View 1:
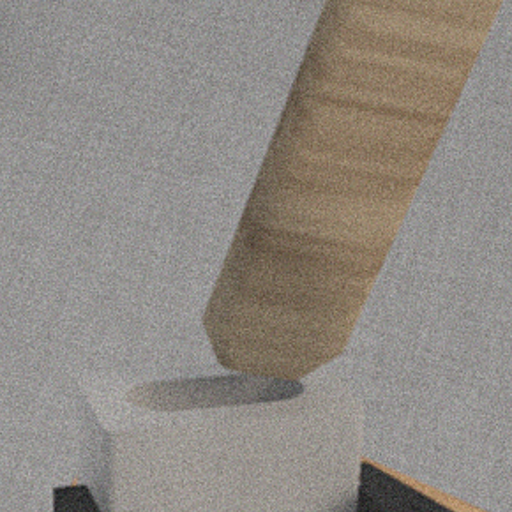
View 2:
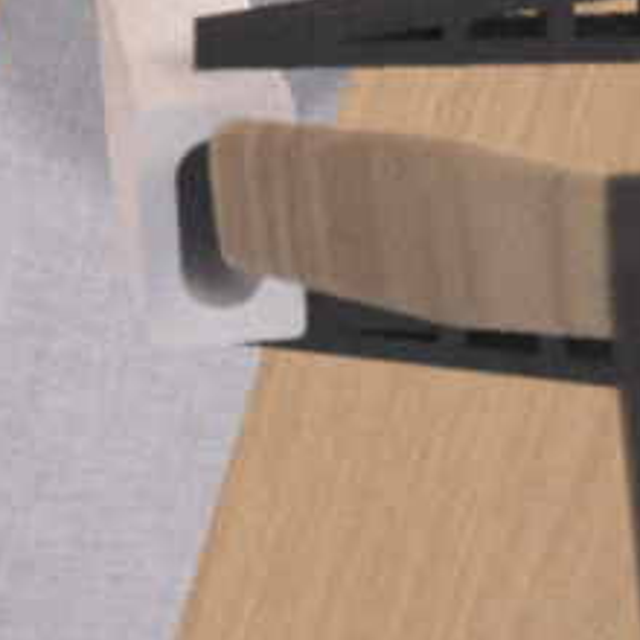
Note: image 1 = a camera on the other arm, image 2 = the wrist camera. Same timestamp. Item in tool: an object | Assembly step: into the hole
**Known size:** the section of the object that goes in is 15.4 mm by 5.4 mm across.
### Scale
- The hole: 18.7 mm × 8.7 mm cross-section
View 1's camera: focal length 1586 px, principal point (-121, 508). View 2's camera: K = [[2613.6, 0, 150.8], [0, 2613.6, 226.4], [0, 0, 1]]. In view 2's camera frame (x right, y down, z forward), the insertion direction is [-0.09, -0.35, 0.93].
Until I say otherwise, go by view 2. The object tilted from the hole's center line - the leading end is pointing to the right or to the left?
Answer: left
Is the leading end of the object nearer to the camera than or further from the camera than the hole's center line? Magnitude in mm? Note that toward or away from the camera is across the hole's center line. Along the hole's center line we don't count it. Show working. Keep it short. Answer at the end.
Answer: View 2: leading end at (228, 191), hole at (220, 224)
View 1: leading end at (258, 367), hole at (214, 391)
Let g be the gap along the axis, d the offset away from view 2's camera, and s the offset to the right in view 2
s ≈ 1.8 mm
In view 2 it looks -2.9 mm out along the axis: 0.36 g + 0.93 d - 0.01 s = -2.9
In view 1 it looks 2.5 mm out along the axis: 0.93 g - 0.18 d - 0.31 s = 2.5
Solving: g = 2.5 mm, d = -4.1 mm
=> nearer, 4.1 mm
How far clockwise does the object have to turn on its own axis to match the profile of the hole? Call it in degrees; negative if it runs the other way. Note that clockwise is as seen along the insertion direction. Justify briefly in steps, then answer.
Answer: Across its leading end, its midline runs from (223, 146) to (232, 236)
Matched to the hole, that would run from (222, 146) to (233, 236)
So it's rolled about 0°
=> 0
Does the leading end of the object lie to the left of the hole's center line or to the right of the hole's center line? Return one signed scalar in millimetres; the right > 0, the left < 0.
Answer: 1.8
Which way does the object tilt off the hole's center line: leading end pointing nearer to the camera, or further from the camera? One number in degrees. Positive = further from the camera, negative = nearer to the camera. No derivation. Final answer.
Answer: 12
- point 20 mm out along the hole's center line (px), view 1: (219, 202)
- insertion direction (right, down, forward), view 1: [0.07, 0.90, 0.42]
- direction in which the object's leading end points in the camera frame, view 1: [-0.21, 0.78, 0.58]
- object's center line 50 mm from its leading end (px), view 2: (417, 224)
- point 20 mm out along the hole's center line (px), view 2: (243, 297)
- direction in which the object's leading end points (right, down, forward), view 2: [-0.28, -0.07, 0.96]
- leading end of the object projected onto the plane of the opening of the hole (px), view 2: (225, 183)
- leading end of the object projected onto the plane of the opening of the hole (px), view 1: (258, 390)
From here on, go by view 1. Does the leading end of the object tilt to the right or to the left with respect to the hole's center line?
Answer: left
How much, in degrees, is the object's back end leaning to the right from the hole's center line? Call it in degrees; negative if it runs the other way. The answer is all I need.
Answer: 18
